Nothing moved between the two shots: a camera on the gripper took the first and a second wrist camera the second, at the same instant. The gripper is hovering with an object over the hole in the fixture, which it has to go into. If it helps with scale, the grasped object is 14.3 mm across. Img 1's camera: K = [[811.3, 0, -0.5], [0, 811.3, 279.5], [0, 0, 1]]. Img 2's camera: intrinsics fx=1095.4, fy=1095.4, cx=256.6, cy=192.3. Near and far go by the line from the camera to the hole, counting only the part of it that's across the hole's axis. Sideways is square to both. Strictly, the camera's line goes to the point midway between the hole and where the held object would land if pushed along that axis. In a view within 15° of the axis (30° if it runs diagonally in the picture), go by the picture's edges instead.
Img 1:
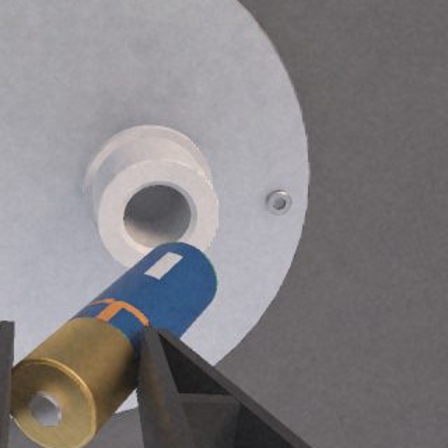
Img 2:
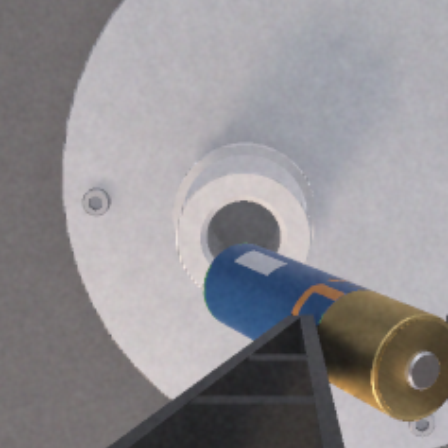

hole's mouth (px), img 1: [157, 218]
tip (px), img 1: [179, 278]
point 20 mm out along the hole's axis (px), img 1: [169, 251]
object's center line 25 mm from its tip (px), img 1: [123, 332]
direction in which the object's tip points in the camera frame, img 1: [0.53, -0.35, 0.78]
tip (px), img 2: [240, 284]
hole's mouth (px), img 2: [243, 238]
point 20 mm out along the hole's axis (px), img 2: [242, 264]
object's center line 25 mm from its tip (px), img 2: [318, 321]
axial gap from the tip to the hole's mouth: 33 mm
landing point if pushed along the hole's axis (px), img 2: [243, 238]
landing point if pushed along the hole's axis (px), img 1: [158, 219]

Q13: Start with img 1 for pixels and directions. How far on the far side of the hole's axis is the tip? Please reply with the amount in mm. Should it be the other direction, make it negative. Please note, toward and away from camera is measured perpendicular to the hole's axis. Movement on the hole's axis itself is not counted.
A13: 0

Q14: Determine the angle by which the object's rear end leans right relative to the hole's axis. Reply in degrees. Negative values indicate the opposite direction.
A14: -26

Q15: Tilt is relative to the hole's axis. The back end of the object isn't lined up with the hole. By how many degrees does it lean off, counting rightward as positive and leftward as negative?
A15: -26°

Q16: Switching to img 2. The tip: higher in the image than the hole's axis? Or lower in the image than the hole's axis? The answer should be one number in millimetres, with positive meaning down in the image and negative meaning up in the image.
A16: 0

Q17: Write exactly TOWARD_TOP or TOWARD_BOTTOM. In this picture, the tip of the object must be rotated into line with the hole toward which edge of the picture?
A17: TOWARD_TOP

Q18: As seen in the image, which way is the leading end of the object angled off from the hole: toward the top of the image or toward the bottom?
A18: bottom
